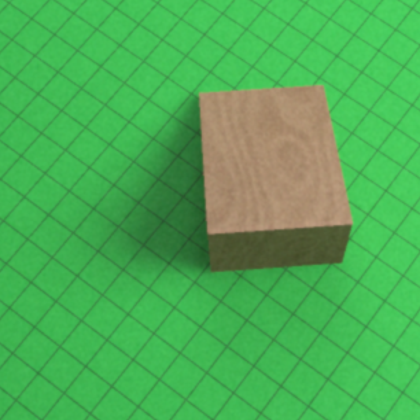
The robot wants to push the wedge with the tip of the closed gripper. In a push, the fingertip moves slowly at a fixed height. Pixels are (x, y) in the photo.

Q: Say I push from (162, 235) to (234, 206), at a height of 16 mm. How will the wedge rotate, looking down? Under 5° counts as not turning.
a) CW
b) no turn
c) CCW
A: b
